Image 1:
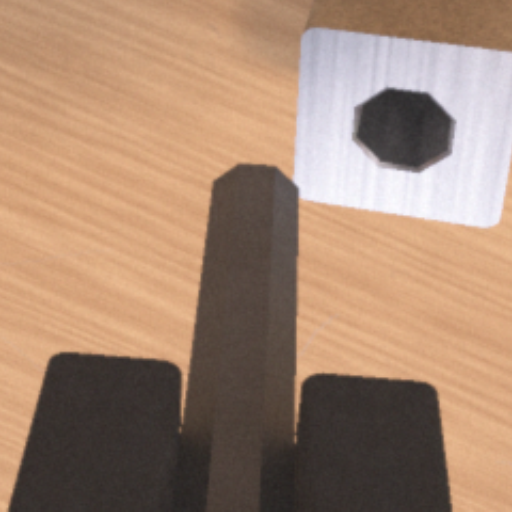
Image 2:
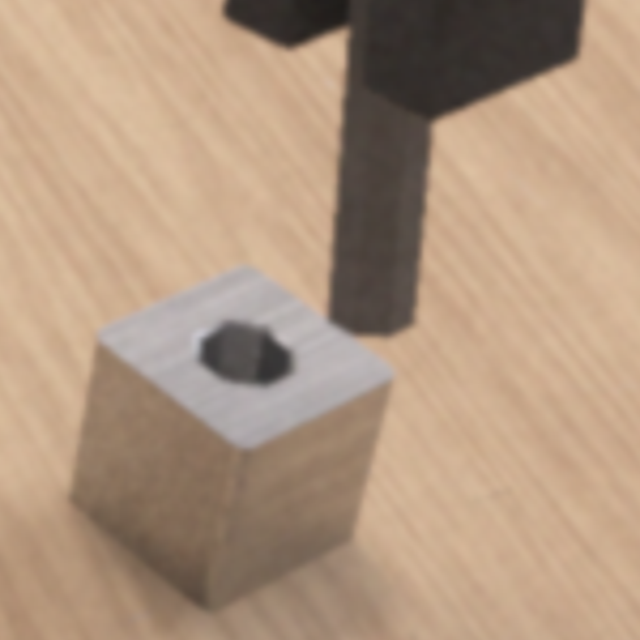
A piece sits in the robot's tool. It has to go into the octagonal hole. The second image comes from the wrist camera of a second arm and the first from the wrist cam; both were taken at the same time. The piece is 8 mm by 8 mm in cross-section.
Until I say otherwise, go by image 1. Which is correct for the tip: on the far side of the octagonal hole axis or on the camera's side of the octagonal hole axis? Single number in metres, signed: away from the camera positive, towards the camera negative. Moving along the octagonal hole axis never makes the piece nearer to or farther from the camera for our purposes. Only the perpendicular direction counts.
0.002

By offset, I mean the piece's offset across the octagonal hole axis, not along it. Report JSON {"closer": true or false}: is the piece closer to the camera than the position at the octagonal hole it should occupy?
{"closer": false}

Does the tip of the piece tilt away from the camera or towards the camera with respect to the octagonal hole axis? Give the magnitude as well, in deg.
away, 2°

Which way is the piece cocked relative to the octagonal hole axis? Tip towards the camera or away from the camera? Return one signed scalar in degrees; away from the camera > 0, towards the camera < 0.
2

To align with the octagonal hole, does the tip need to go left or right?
right

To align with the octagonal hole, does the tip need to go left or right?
right

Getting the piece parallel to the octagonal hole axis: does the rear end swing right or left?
left

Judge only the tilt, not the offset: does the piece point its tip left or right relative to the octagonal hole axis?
left
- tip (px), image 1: (254, 198)
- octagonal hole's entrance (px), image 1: (403, 130)
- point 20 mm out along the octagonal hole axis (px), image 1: (383, 269)
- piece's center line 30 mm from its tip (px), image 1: (234, 475)
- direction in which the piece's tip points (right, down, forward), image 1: [0.06, -0.48, 0.87]
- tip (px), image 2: (370, 314)
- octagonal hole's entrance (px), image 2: (245, 353)
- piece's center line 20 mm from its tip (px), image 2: (386, 121)
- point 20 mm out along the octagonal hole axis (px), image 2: (282, 184)
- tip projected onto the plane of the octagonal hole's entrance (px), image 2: (345, 419)
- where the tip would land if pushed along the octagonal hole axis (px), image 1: (278, 120)

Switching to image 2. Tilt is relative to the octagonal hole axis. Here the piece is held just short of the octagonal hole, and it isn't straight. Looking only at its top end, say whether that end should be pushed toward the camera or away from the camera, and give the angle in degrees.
Toward the camera, 4°

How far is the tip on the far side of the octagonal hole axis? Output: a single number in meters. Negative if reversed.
-0.007

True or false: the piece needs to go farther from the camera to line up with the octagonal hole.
True

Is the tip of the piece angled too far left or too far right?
Too far right

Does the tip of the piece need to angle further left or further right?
Further left
